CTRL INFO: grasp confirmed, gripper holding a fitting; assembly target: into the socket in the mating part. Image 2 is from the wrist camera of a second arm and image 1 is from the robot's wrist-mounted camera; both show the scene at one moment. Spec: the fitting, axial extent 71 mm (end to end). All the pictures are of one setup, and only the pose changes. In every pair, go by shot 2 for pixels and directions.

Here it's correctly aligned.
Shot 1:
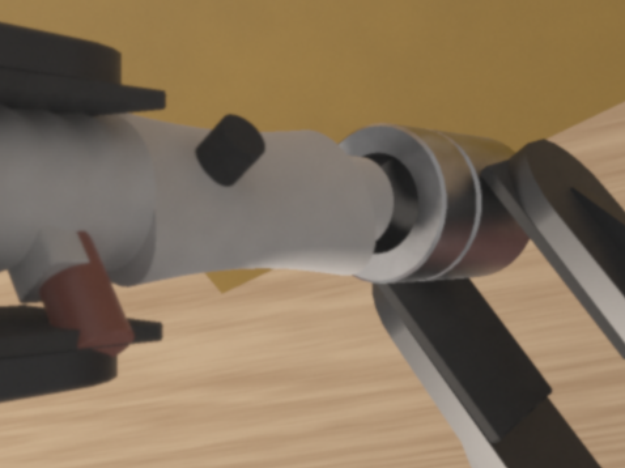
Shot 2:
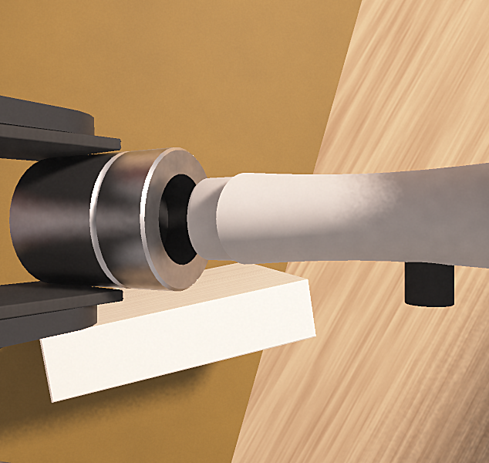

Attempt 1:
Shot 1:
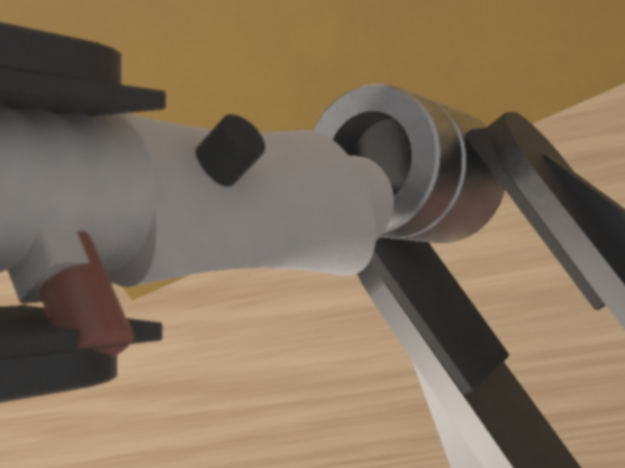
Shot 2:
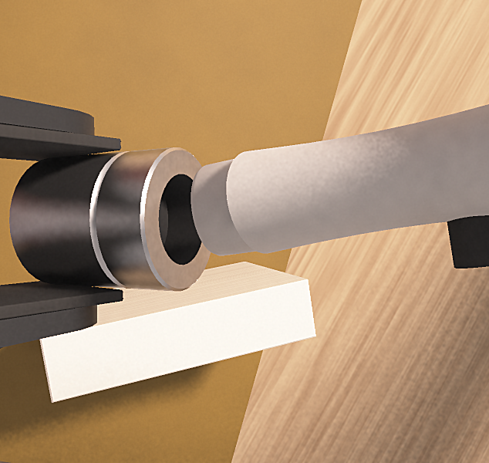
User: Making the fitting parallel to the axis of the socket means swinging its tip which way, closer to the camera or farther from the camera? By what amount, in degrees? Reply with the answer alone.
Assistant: 2° farther
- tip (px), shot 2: x=211, y=210

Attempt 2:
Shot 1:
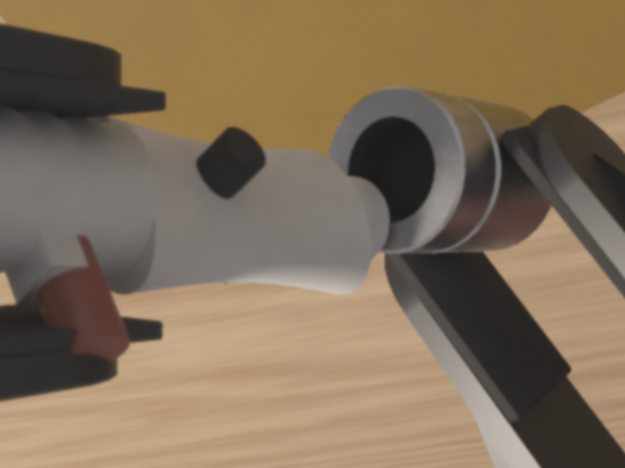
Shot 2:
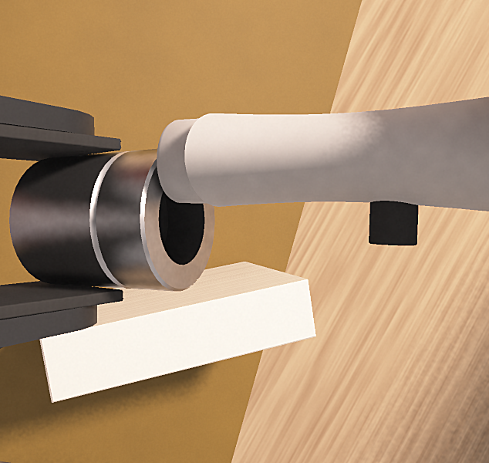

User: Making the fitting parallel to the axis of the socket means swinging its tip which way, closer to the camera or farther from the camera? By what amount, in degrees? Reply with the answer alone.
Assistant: 2° farther
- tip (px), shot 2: x=176, y=161

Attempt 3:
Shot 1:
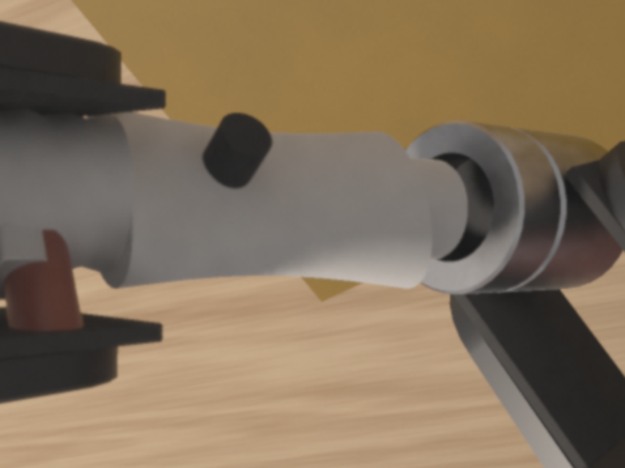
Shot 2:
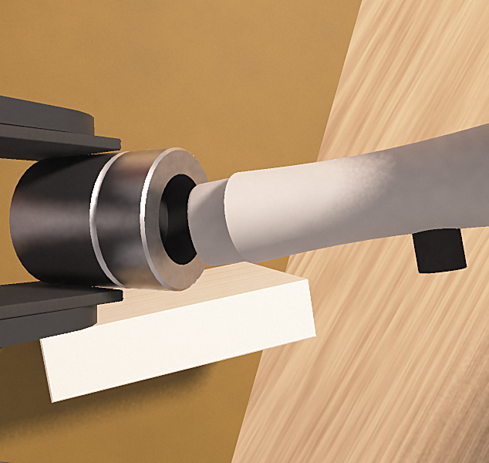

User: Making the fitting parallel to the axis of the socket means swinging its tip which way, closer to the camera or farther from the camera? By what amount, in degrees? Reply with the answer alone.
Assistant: 8° farther
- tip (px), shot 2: x=203, y=225

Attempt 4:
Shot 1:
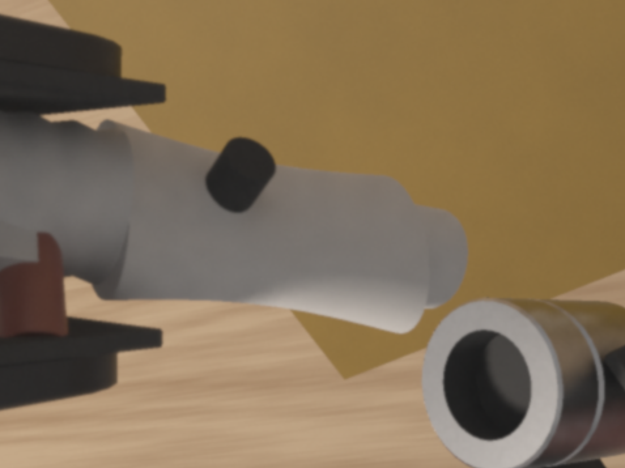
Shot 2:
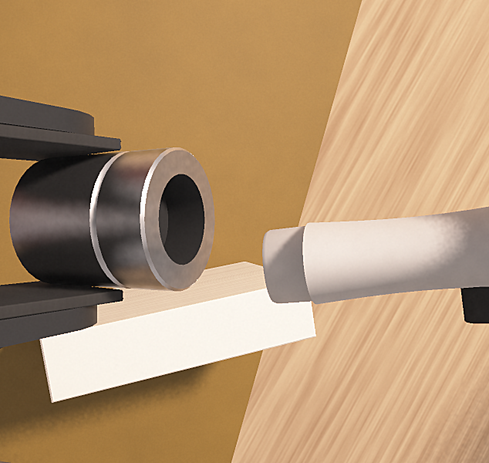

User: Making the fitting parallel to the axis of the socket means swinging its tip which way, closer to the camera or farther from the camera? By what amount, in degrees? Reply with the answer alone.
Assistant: 10° farther
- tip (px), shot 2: x=270, y=267

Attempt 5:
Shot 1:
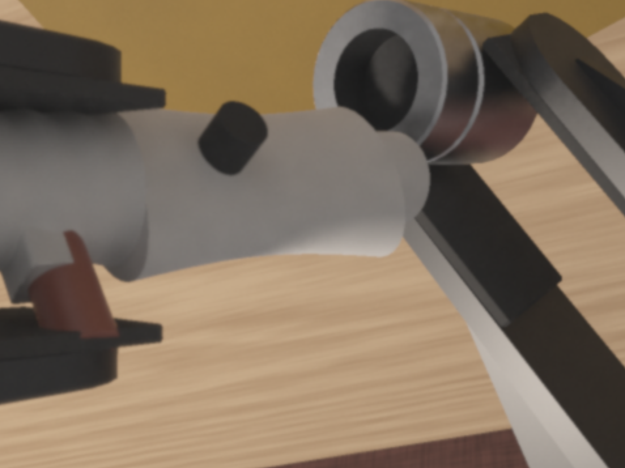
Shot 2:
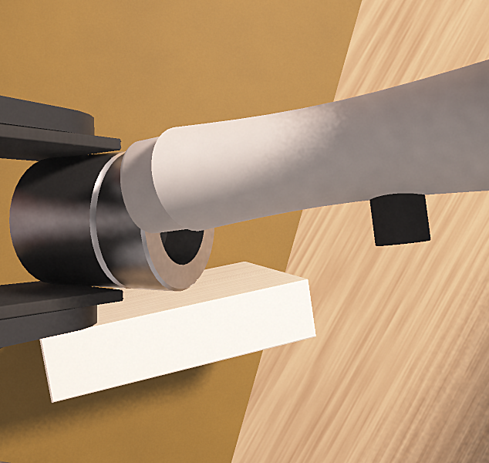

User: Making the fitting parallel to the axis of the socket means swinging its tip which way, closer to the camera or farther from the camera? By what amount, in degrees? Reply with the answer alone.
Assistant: 5° farther
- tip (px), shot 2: x=144, y=187
